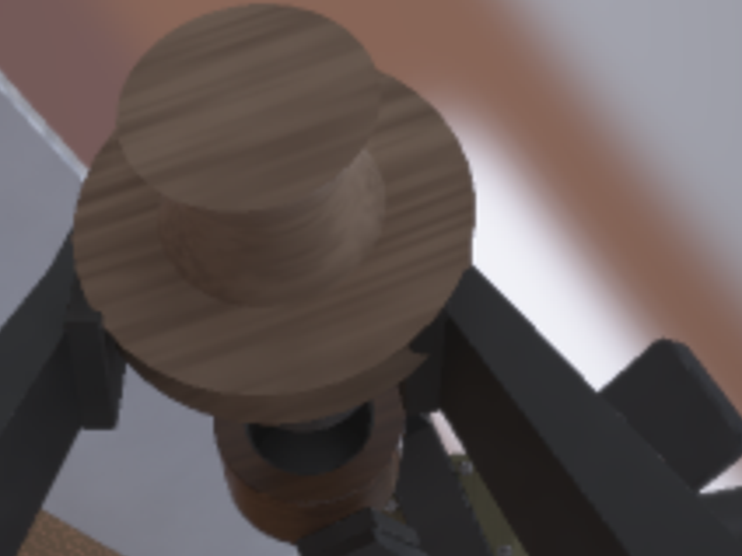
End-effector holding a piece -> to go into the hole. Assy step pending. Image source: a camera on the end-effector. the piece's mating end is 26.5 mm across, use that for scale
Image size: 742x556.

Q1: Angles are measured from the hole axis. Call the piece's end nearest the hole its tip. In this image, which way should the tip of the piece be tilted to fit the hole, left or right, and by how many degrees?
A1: Left, 4 degrees

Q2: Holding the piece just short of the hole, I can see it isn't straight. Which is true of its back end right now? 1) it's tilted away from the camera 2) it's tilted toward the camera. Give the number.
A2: 2

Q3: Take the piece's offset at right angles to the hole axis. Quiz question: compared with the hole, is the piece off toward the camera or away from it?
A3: Toward it
